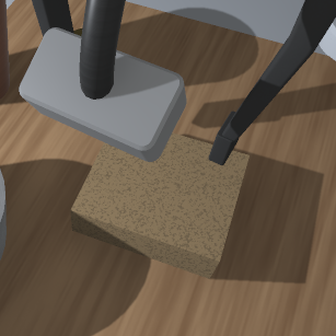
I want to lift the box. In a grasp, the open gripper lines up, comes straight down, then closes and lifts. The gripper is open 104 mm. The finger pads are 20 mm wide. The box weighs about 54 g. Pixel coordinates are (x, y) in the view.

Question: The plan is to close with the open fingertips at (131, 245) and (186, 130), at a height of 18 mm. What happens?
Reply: It's held firmly, and lifts cleanly.
